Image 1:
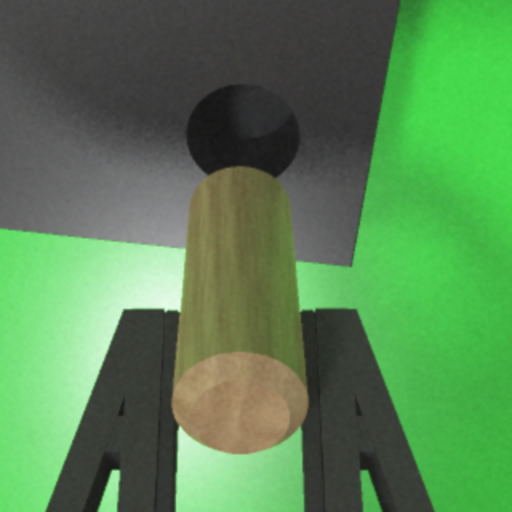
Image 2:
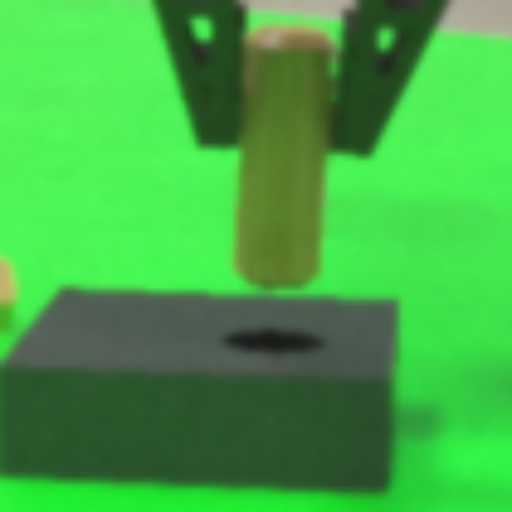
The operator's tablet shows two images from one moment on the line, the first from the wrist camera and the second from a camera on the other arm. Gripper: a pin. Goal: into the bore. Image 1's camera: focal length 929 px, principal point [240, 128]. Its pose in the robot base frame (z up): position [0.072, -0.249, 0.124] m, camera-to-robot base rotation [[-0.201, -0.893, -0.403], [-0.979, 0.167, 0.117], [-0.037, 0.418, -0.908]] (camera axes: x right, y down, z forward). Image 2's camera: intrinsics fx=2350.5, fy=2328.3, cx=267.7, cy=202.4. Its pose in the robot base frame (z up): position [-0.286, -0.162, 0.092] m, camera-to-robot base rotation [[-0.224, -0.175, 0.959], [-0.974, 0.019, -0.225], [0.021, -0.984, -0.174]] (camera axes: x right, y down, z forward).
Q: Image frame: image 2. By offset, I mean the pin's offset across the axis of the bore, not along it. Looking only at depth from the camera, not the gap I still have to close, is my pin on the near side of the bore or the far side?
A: It's on the near side.
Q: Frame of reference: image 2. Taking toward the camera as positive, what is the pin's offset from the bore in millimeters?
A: 4.4 mm
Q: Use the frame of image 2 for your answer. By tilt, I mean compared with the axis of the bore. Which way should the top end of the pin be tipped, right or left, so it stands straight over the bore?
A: It should be tipped left.
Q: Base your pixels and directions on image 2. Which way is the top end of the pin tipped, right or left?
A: It's tipped right.
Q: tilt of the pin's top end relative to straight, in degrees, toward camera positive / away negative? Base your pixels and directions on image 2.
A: +3.0°
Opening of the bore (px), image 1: [242, 136]
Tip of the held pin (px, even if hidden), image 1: [240, 203]
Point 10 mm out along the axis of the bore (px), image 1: [240, 172]
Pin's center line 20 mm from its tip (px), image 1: [240, 308]
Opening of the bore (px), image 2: [273, 341]
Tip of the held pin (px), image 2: [275, 282]
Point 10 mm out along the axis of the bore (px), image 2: [274, 271]
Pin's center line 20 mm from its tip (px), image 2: [284, 139]
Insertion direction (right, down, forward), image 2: [-0.02, 0.98, 0.17]
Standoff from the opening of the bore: 9.4 mm
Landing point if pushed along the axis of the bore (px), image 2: [273, 348]
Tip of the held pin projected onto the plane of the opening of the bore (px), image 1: [242, 167]
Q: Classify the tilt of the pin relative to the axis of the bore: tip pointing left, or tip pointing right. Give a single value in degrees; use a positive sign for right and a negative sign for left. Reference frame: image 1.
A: -2.3
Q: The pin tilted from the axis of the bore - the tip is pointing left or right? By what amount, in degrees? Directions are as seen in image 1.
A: 2.3° left
